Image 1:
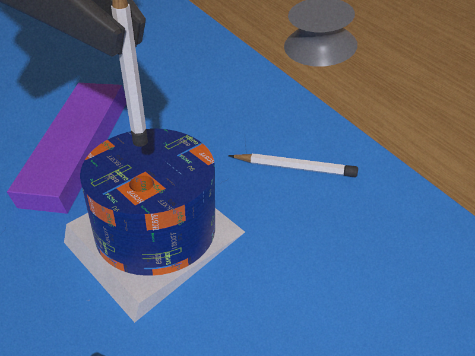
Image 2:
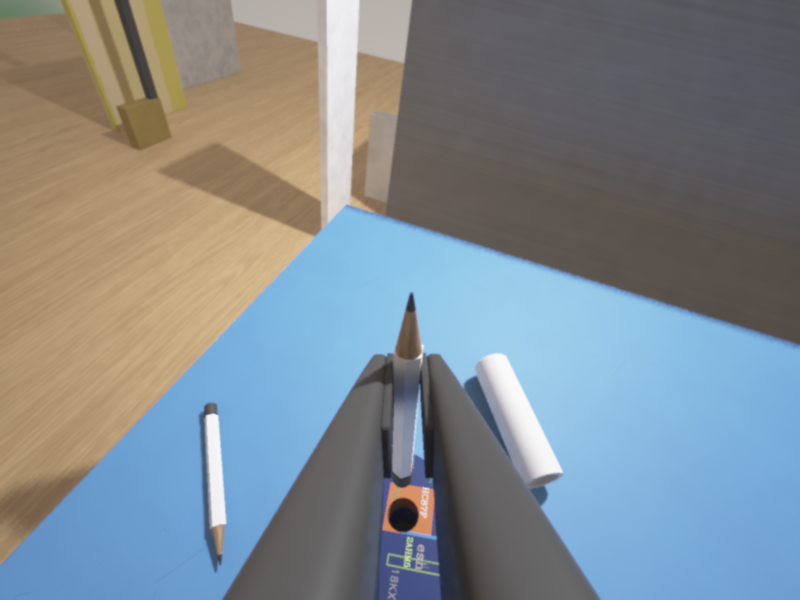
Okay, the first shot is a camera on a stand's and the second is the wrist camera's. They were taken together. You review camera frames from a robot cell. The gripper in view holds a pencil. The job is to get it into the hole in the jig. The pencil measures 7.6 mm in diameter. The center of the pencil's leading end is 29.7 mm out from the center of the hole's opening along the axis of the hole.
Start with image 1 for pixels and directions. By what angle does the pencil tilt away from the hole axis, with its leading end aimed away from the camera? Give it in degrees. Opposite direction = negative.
2
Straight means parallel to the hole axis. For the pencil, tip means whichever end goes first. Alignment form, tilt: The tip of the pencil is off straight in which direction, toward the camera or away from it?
The tip is off straight by 2° away from the camera.
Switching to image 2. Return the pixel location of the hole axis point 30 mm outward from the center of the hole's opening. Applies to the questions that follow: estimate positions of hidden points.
(401, 488)
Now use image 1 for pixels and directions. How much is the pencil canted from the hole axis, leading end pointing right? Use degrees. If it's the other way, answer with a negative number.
1
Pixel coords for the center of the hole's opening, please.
(141, 183)
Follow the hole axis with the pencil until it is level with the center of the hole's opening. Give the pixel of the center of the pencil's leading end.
(146, 186)
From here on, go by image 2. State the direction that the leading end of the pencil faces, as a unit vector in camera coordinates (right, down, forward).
[-0.01, 0.73, 0.68]
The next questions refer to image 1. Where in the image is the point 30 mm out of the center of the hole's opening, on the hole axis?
(135, 140)
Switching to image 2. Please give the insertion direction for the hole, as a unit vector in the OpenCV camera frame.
[0.02, 0.72, 0.70]
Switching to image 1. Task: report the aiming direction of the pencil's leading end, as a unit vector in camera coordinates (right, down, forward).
[-0.02, 0.72, 0.69]
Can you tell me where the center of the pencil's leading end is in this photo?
(140, 143)
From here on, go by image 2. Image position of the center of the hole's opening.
(403, 514)
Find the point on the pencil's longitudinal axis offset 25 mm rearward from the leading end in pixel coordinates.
(403, 447)
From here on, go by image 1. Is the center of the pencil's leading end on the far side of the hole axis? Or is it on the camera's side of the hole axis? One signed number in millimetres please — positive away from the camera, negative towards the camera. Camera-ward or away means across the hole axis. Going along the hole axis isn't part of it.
-2.8
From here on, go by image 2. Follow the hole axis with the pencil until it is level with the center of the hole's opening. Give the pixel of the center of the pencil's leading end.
(403, 505)
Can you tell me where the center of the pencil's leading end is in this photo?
(401, 478)
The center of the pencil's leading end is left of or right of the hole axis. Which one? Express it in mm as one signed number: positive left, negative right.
-0.2
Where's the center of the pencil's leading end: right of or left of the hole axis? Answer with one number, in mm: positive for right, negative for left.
0.2
